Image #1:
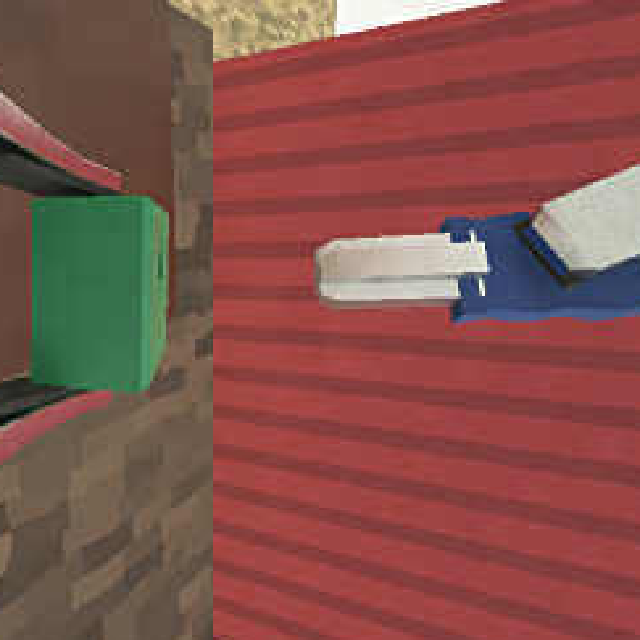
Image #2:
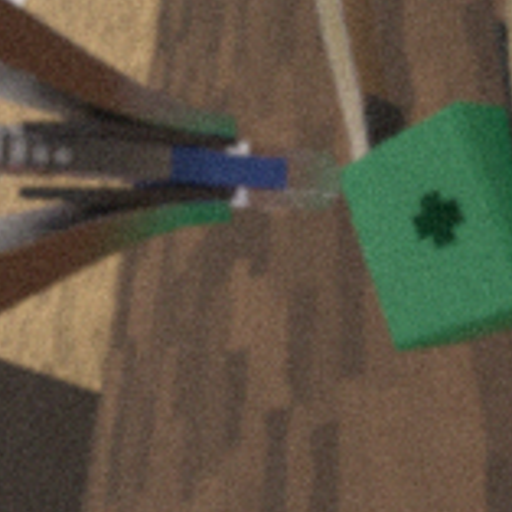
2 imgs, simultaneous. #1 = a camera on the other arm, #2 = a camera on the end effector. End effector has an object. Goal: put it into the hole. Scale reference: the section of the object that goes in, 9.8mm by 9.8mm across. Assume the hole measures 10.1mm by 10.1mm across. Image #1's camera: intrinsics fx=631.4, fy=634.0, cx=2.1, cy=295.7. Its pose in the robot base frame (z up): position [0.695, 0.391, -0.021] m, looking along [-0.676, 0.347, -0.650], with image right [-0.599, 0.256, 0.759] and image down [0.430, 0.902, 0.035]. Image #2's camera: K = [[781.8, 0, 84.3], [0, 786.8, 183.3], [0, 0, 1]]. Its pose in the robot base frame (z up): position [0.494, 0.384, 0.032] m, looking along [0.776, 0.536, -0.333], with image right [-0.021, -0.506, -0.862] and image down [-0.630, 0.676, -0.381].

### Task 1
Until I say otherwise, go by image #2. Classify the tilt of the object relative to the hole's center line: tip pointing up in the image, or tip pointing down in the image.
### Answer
down
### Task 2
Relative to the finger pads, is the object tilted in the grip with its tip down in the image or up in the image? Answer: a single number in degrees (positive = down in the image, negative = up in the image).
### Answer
+2
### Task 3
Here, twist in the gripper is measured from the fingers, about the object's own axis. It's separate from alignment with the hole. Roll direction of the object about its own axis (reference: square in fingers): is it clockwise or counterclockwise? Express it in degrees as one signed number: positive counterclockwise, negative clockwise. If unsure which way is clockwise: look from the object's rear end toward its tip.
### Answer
+4
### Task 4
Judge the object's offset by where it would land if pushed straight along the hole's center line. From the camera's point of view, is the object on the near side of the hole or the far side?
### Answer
The far side.
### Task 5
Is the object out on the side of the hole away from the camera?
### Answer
Yes
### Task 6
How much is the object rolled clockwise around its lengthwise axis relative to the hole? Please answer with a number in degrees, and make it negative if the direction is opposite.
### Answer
+23
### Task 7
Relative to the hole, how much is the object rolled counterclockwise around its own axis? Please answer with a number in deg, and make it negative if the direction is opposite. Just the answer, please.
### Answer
-23
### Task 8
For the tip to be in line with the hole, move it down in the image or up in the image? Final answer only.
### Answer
down
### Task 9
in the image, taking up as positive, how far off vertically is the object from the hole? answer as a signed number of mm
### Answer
+6.1 mm
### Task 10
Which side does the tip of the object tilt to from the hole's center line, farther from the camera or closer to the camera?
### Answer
farther
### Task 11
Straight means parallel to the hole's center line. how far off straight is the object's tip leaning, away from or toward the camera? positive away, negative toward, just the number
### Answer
+3°
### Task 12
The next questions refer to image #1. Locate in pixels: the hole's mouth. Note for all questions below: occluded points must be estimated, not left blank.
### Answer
[160, 265]
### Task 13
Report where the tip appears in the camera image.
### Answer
[317, 275]
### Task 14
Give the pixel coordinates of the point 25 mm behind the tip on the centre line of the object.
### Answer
[510, 267]
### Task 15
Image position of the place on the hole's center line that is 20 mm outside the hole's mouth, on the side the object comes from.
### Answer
[282, 266]
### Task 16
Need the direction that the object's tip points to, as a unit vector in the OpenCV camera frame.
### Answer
[-0.94, 0.04, 0.33]
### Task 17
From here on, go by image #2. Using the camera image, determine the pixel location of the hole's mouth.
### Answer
[436, 219]
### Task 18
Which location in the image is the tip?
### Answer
[325, 182]
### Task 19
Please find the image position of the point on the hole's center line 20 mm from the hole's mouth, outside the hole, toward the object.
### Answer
[360, 218]
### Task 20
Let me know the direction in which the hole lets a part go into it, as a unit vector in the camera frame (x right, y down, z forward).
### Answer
[0.87, 0.03, 0.49]
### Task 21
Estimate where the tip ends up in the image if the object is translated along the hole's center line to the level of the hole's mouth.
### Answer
[419, 185]
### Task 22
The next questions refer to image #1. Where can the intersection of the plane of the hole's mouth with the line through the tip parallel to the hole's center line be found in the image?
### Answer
[157, 273]
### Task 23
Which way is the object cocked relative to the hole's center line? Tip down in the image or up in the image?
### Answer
down
